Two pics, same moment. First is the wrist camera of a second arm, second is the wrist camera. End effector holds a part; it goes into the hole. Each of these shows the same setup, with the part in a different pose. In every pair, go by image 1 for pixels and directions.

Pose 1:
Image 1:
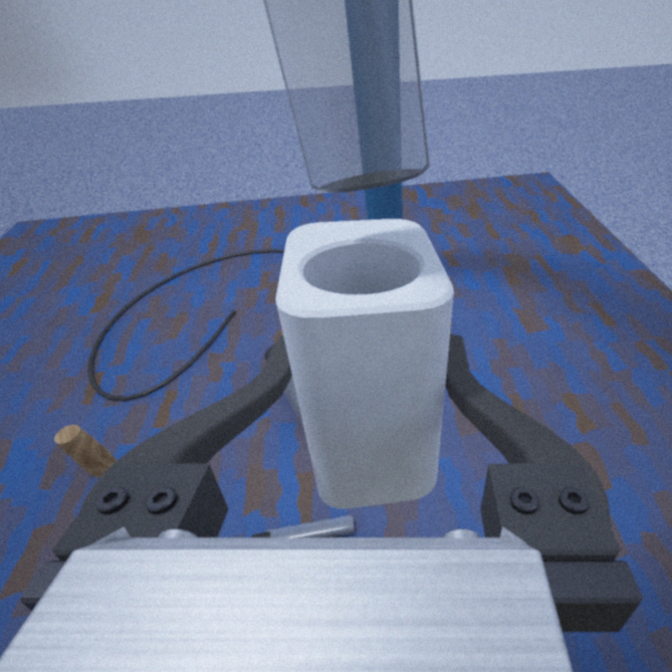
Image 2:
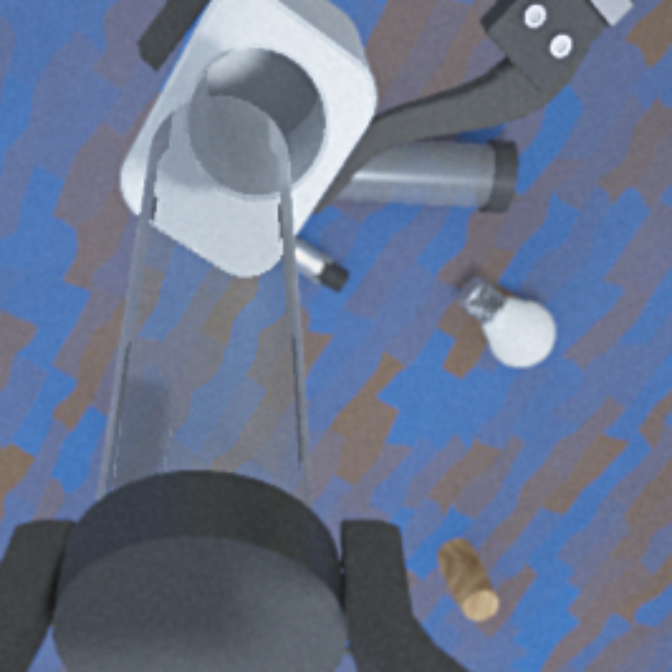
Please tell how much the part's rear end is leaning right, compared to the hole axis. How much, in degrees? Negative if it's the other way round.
-8.2

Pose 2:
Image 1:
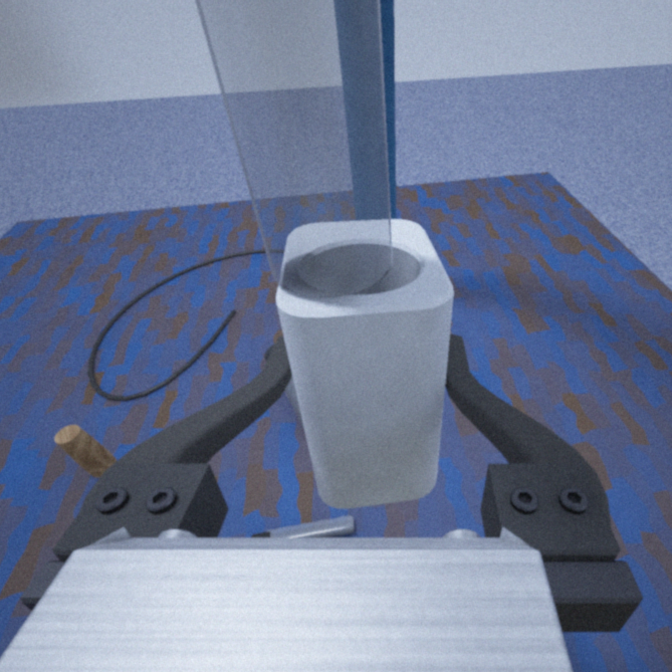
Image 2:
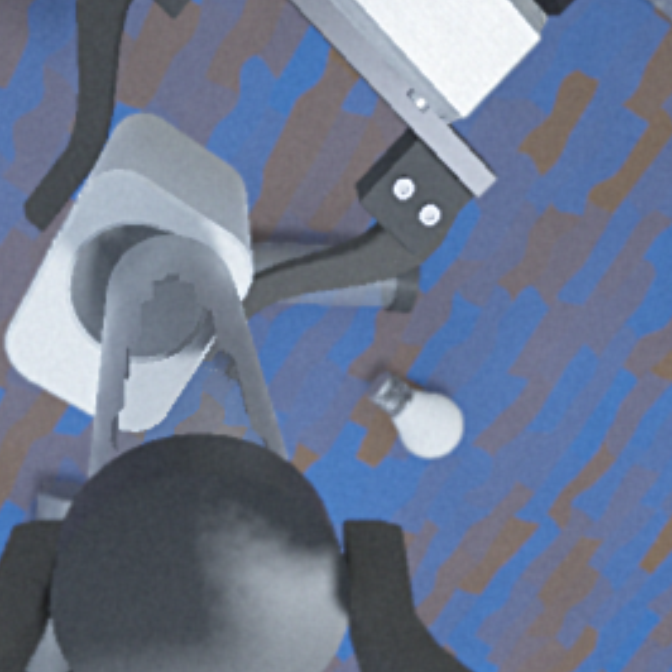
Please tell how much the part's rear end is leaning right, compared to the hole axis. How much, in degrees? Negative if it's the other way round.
-2.3

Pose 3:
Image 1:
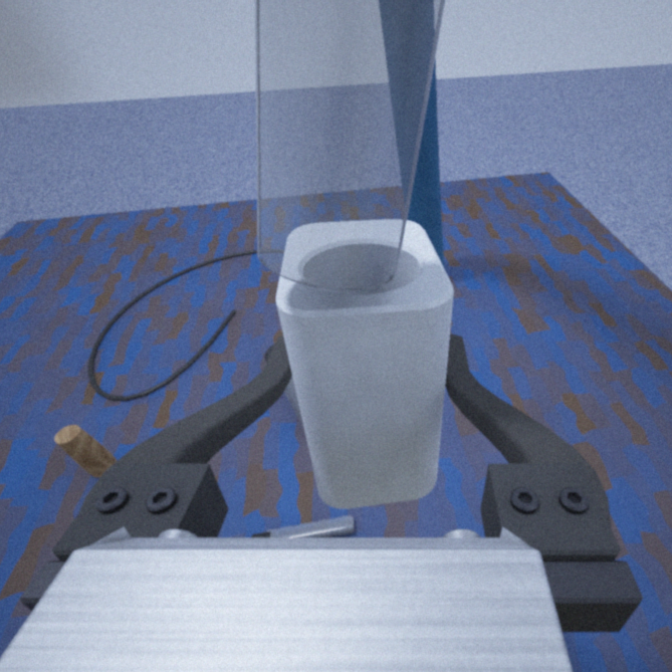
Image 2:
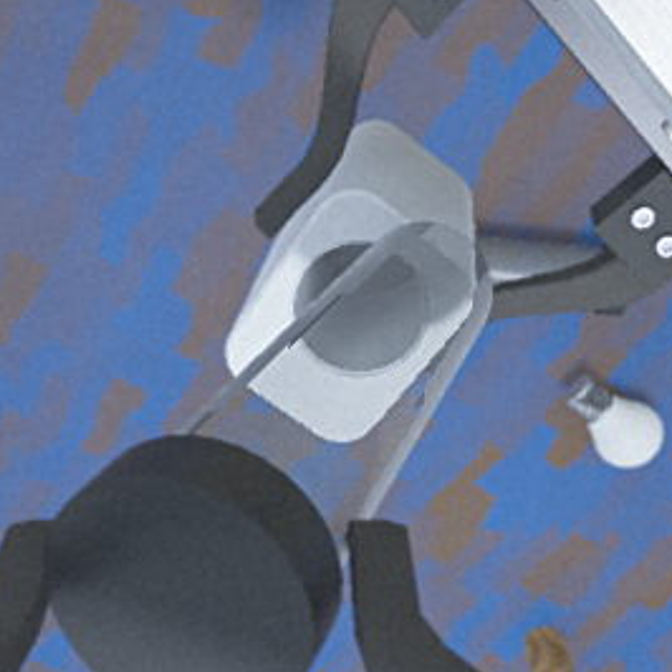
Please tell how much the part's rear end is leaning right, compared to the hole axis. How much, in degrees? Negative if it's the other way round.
+10.8
